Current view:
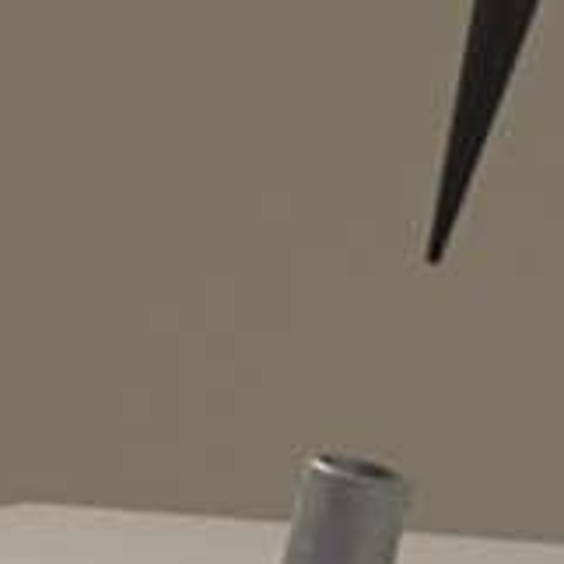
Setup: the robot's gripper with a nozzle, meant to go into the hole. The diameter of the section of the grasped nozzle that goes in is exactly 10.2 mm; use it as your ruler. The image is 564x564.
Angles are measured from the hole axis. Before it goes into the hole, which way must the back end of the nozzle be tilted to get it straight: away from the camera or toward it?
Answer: The back end must be tilted 17.0° toward the camera.

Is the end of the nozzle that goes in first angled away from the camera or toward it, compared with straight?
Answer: toward

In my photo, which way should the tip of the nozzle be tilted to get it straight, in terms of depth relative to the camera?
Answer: Away from the camera

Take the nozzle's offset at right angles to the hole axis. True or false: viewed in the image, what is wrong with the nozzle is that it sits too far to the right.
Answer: True
